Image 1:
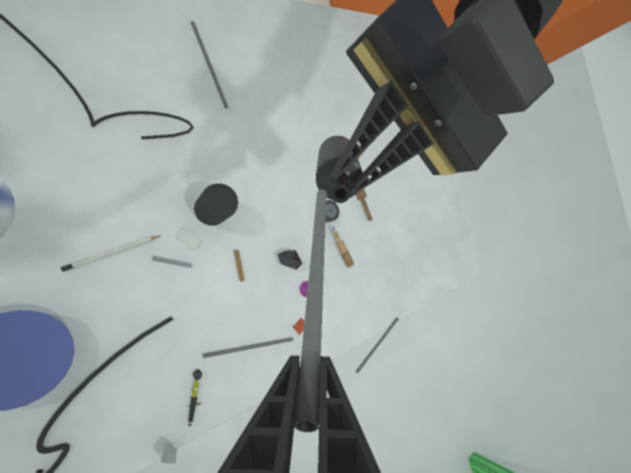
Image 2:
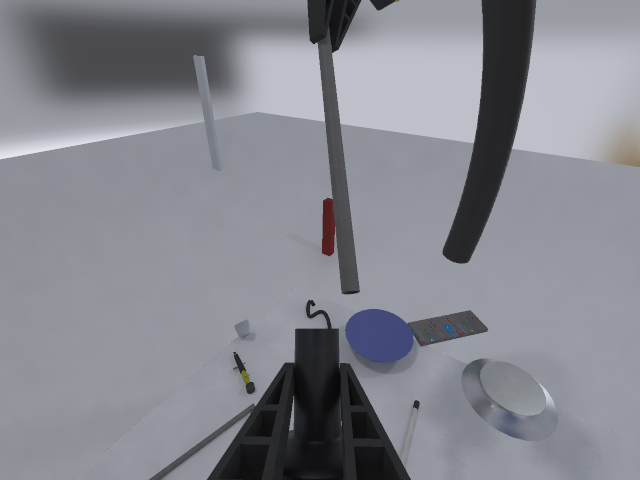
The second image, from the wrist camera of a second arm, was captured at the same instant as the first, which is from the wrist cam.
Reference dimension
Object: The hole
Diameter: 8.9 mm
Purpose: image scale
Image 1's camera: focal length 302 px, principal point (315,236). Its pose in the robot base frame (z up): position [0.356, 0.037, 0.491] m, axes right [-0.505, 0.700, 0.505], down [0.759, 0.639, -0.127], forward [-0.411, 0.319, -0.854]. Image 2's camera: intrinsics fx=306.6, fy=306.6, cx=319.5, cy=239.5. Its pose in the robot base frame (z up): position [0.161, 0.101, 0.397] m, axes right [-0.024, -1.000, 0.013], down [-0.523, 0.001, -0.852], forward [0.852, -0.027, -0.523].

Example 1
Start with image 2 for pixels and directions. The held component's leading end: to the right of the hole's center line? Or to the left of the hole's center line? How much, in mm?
12.2 mm right
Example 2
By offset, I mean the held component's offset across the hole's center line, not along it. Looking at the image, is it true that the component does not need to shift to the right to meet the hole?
Yes
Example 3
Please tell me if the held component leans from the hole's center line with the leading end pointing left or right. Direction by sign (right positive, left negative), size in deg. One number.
4
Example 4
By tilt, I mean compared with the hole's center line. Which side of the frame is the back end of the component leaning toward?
Left
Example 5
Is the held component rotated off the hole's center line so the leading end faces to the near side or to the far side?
near side
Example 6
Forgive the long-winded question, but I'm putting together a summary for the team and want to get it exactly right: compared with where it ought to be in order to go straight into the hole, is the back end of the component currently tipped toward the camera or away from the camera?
Away
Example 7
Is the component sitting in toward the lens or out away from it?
out
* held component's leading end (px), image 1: (321,194)
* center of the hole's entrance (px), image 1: (340,193)
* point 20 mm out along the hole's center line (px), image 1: (341,204)
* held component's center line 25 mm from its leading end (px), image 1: (320,212)
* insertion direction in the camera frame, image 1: [0.04, -0.48, 0.88]
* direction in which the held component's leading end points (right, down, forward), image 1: [0.05, -0.56, 0.83]
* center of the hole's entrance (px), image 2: (316,328)
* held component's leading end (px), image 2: (350,292)
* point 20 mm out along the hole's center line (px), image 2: (316,270)
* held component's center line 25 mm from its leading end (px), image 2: (344,230)
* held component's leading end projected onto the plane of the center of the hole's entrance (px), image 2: (352,328)
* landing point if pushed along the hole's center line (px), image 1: (322,187)
